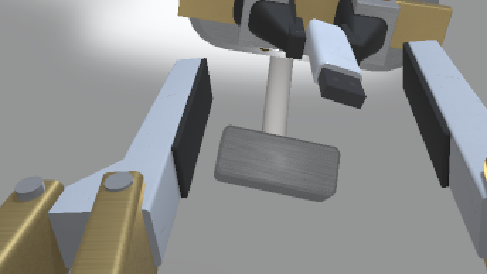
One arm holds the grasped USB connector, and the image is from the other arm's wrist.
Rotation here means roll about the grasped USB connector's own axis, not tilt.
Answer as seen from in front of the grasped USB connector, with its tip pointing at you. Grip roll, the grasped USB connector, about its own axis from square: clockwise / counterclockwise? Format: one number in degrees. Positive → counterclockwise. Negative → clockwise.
-9.7
